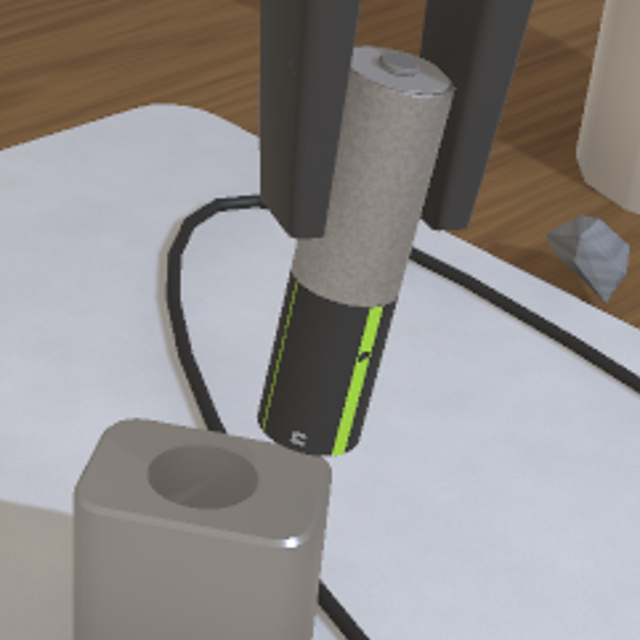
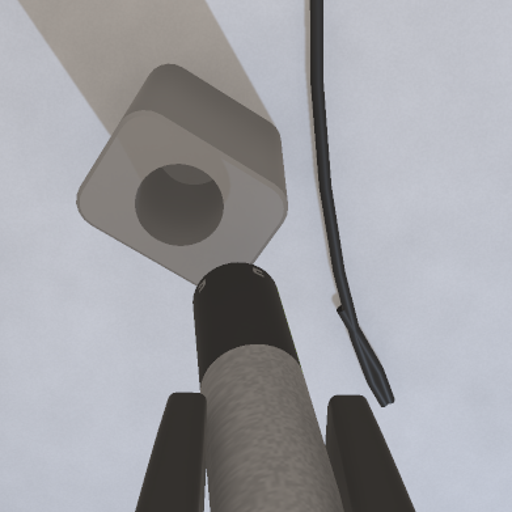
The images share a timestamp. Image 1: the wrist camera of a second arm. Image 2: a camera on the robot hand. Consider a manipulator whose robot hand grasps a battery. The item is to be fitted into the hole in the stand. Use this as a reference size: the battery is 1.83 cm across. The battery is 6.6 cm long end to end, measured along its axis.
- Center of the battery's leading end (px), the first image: (308, 428)
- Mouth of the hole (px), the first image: (203, 476)
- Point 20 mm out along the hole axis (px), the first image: (209, 382)
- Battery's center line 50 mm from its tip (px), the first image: (375, 161)
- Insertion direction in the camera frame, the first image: [-0.12, 0.75, 0.65]
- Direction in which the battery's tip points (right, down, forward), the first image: [-0.24, 0.76, 0.60]
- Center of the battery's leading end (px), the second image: (235, 299)
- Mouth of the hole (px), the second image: (179, 205)
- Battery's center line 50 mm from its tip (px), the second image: (270, 481)
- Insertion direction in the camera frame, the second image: [0.02, -0.31, 0.95]
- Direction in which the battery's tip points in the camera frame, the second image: [-0.10, -0.31, 0.94]
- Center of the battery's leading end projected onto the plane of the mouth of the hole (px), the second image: (237, 261)
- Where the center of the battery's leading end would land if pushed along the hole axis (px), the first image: (299, 509)
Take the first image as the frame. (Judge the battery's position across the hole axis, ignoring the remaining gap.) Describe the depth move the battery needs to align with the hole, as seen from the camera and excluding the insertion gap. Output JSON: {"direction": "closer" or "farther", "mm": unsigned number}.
{"direction": "farther", "mm": 8}
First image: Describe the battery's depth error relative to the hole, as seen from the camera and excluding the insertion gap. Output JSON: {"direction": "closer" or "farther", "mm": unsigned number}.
{"direction": "closer", "mm": 8}
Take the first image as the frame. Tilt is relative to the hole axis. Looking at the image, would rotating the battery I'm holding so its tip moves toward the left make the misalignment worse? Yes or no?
Yes
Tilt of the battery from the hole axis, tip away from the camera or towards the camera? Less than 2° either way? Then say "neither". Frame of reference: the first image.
Towards
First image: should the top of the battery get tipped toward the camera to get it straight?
yes
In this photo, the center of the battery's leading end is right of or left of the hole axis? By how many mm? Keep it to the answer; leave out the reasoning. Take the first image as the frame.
Right, 18 mm
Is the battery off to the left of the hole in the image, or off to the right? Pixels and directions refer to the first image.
It's off to the right.
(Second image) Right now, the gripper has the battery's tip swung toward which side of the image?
Left
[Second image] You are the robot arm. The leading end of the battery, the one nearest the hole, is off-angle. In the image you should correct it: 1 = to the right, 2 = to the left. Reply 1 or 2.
1
